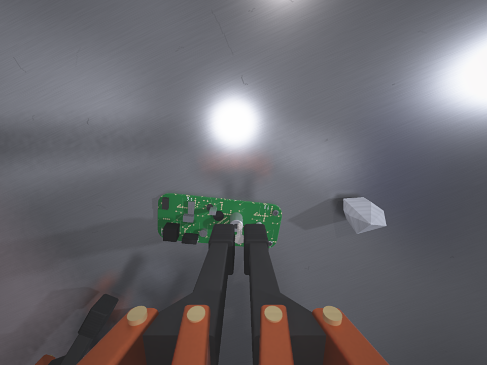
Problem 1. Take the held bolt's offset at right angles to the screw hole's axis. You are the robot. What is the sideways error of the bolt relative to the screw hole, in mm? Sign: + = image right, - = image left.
+2.3 mm
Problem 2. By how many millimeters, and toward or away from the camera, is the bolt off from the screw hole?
4.8 mm toward the camera.
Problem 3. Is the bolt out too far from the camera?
No
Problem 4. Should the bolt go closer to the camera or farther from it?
Farther
